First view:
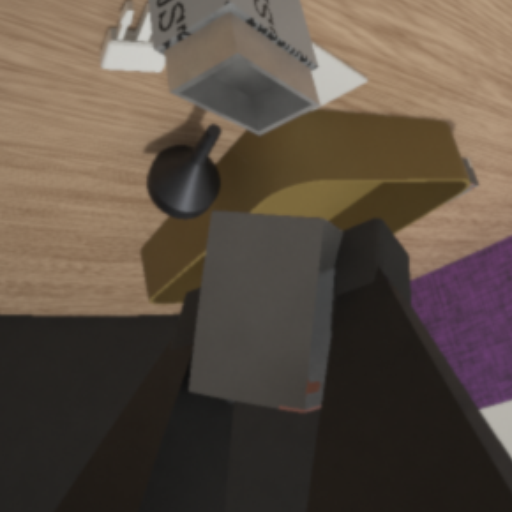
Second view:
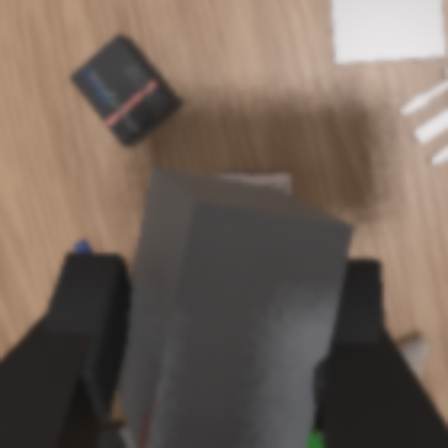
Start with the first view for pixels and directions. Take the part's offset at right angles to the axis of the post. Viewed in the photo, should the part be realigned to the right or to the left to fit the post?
Left

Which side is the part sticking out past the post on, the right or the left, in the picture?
right

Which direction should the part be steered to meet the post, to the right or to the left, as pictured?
It should be steered to the left.

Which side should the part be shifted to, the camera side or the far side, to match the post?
The camera side, 4.7 mm.

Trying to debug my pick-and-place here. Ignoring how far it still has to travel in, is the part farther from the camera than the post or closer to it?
Farther

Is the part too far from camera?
Yes

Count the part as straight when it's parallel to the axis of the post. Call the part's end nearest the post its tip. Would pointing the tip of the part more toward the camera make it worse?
Yes

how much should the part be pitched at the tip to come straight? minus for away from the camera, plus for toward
-7°

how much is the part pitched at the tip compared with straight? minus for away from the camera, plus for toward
+7°

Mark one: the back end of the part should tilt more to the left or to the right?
right

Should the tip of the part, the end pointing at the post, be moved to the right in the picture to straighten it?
No

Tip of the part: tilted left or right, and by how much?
Right by 21°
